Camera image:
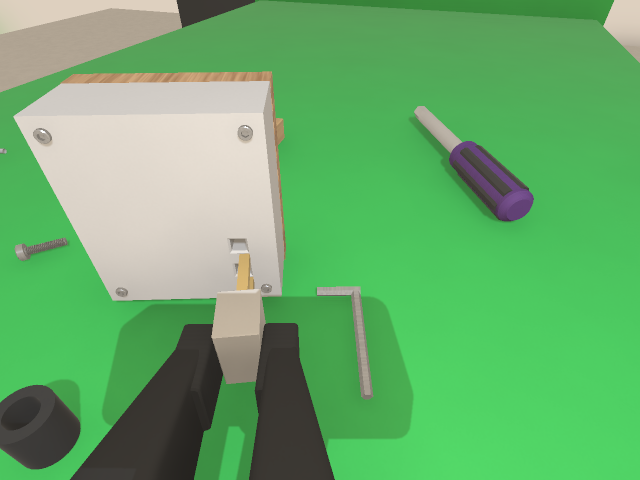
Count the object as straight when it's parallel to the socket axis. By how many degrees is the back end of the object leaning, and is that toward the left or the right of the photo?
4°, toward the right.

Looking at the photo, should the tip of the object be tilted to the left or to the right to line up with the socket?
To the right.

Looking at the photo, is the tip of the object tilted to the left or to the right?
To the left.

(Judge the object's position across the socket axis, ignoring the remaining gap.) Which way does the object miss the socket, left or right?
right

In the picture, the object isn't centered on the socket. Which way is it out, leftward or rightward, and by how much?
Rightward, 3 mm

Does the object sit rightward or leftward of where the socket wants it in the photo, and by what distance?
Rightward, 3 mm

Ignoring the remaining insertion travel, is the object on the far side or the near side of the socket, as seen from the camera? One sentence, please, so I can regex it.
It is on the far side.

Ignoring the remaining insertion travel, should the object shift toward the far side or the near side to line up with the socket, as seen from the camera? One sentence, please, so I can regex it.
It should shift toward the near side.

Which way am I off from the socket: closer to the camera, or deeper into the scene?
Deeper into the scene.
